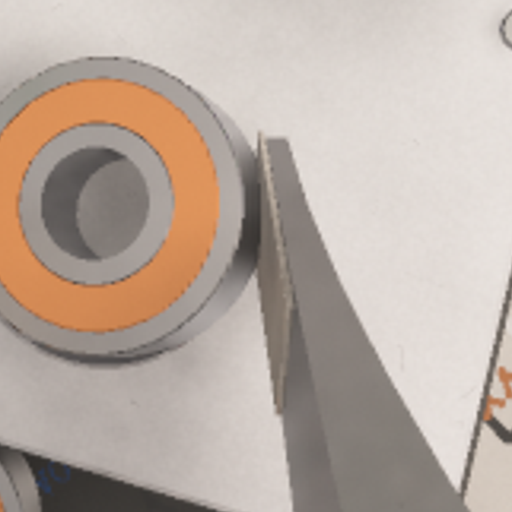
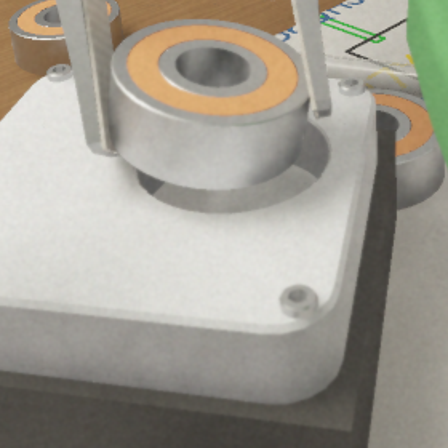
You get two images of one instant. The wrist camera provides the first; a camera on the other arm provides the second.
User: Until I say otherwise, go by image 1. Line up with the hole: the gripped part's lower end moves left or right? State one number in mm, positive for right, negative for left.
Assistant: -4
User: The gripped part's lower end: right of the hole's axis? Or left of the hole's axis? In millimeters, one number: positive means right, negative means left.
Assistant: 4
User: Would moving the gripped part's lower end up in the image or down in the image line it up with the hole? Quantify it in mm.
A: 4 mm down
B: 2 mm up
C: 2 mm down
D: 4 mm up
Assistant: C
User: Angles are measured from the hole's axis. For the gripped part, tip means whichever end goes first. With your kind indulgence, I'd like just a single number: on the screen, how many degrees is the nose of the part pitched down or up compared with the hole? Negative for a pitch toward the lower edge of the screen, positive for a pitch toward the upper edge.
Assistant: -4°
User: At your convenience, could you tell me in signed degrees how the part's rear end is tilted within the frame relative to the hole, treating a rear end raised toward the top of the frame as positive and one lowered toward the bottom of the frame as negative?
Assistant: +4°
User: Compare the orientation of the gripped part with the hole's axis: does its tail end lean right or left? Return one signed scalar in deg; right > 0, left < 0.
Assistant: -11
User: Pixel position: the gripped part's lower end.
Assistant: (127, 212)
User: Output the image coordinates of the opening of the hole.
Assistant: (101, 227)
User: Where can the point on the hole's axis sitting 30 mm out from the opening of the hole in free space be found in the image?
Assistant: (65, 225)
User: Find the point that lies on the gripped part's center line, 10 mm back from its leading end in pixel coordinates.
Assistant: (102, 205)
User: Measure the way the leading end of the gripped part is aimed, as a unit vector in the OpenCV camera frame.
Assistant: [0.37, 0.17, 0.91]
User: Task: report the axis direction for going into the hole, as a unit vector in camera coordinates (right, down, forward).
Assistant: [0.19, 0.12, 0.98]
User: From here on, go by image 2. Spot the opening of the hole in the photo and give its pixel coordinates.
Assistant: (232, 152)
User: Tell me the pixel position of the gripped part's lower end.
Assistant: (206, 126)
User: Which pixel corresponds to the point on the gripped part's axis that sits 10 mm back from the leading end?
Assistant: (211, 81)
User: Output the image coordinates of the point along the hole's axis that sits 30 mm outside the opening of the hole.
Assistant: (219, 9)
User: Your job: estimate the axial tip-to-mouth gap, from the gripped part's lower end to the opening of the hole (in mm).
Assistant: 7 mm
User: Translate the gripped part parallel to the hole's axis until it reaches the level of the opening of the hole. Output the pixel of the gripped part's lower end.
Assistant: (209, 160)
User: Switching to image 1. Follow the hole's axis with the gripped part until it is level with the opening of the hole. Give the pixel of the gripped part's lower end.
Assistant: (133, 213)
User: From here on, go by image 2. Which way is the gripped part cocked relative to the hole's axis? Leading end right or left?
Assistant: left
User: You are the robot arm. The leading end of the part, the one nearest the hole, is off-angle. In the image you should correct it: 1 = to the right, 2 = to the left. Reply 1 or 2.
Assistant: 1
